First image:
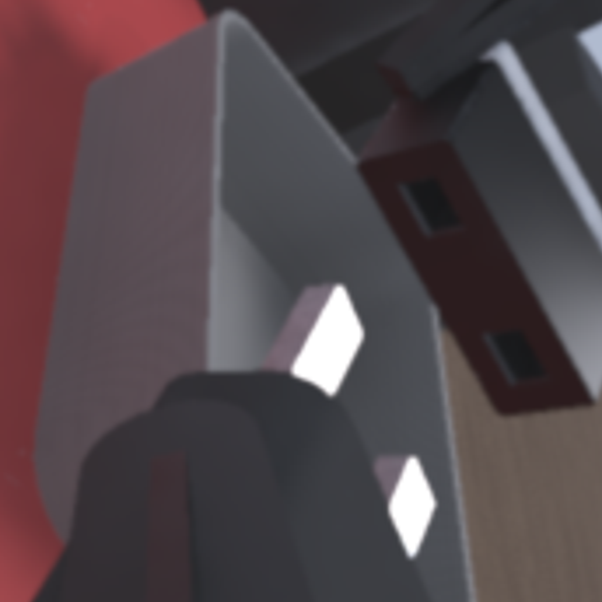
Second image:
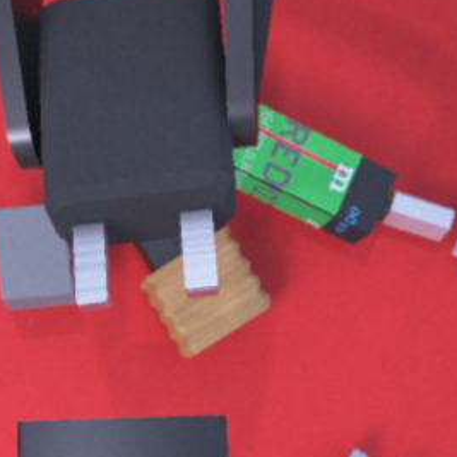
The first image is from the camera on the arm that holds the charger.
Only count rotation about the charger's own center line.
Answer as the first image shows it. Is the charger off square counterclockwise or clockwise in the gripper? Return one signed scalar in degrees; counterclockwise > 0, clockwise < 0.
6

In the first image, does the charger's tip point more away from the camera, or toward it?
away

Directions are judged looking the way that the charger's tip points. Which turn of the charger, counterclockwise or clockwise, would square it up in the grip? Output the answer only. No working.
clockwise

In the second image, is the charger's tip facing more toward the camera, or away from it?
toward

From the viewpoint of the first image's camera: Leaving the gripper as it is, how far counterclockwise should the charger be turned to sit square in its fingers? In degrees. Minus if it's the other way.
-6
